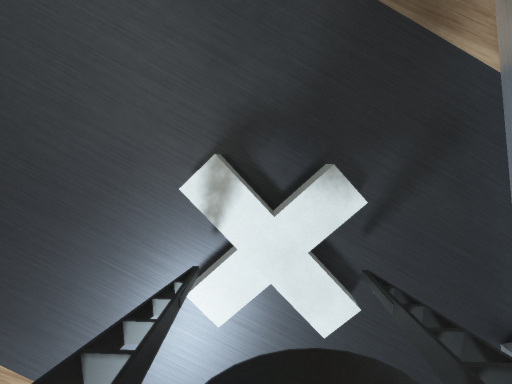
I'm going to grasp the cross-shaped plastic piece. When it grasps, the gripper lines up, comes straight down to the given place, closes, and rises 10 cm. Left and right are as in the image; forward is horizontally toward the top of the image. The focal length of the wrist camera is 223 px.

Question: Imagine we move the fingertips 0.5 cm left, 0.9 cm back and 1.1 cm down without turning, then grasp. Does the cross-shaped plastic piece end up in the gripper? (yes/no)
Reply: yes
